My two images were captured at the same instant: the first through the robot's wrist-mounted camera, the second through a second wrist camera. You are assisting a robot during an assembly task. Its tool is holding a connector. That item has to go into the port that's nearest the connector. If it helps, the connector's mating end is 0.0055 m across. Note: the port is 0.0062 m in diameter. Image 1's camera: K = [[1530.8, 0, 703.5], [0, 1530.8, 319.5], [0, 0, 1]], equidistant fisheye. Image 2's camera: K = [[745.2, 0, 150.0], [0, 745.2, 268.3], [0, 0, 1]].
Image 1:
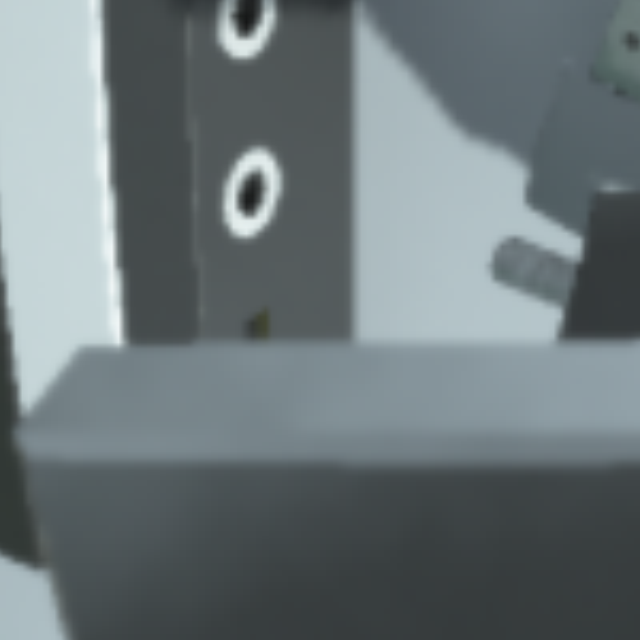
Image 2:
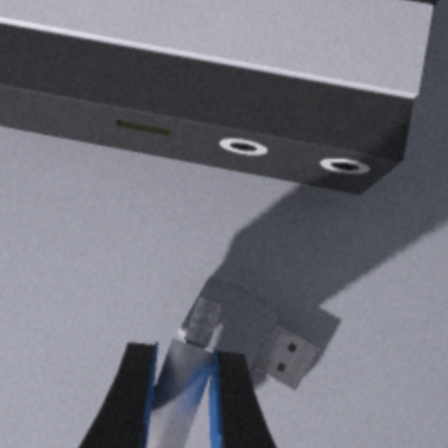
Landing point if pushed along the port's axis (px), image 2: [241, 147]
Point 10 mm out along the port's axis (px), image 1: [319, 209]
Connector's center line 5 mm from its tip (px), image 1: [538, 272]
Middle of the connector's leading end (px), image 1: [499, 256]
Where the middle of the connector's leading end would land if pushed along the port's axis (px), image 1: [254, 195]
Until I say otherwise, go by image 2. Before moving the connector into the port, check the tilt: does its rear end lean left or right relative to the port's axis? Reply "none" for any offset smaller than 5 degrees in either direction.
Left
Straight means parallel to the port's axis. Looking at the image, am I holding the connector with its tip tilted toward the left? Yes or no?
No
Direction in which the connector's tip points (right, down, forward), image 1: [-0.90, -0.37, 0.23]
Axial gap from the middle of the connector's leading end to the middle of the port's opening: 34.0 mm
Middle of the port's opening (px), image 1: [251, 193]
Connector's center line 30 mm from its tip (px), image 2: [164, 431]
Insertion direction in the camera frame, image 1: [-0.93, -0.23, 0.30]
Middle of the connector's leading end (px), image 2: [212, 298]
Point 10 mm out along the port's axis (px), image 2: [234, 190]
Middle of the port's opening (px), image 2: [243, 146]
